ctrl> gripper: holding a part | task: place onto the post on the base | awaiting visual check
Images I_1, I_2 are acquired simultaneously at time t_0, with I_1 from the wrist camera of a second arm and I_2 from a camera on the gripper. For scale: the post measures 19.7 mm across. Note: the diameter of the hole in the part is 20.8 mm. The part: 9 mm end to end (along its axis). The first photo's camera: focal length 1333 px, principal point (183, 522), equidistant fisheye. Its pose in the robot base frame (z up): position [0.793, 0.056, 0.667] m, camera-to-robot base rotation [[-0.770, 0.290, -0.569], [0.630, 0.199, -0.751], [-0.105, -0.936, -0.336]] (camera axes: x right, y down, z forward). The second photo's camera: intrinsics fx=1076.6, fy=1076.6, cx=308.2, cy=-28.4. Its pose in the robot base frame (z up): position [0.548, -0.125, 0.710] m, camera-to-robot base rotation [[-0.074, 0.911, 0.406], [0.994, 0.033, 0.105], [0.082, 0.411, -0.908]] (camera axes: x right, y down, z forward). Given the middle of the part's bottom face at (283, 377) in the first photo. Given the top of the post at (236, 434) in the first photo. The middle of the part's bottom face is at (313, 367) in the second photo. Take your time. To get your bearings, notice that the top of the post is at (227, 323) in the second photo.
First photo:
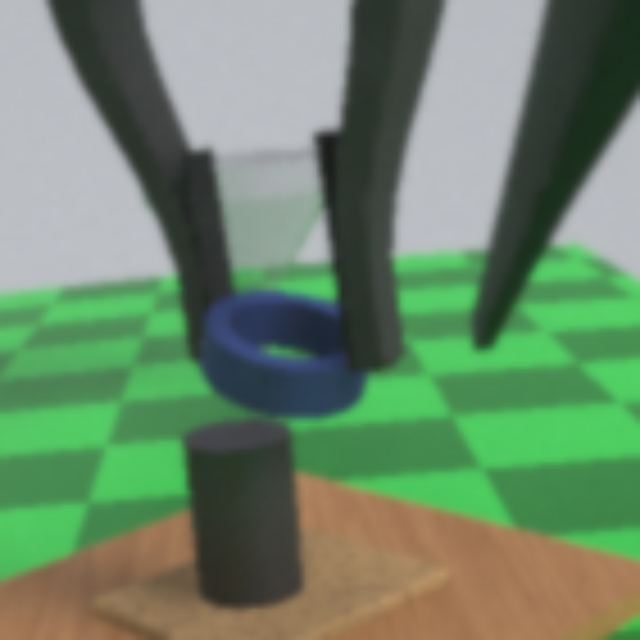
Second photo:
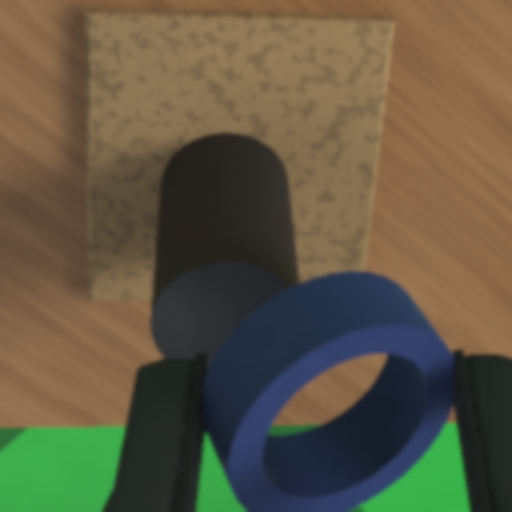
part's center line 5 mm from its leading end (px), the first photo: (287, 351)
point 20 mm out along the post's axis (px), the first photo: (226, 324)
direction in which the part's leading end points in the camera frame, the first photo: [-0.10, 0.81, 0.58]
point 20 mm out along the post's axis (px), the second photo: (229, 449)
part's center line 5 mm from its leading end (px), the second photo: (331, 398)
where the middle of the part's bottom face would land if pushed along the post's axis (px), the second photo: (305, 304)
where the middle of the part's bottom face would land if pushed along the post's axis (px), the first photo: (288, 438)

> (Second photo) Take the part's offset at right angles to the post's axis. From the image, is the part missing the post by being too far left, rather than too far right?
No

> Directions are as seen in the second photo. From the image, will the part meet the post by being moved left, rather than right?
Yes

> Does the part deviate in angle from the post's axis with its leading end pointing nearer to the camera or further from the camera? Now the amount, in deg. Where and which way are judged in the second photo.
3 degrees nearer

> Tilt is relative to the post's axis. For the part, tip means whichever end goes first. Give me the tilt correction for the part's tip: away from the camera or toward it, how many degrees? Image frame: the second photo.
Away from the camera, 3°

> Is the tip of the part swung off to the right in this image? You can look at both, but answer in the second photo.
No.

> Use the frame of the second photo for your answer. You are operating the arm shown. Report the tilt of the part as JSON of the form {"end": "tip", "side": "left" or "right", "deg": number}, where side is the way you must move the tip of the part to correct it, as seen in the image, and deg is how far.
{"end": "tip", "side": "right", "deg": 20}

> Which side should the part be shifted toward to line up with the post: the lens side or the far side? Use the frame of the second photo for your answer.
the far side

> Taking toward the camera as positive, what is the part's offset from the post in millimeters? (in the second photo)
2 mm

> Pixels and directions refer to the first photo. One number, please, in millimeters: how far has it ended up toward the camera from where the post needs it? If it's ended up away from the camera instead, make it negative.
+5 mm
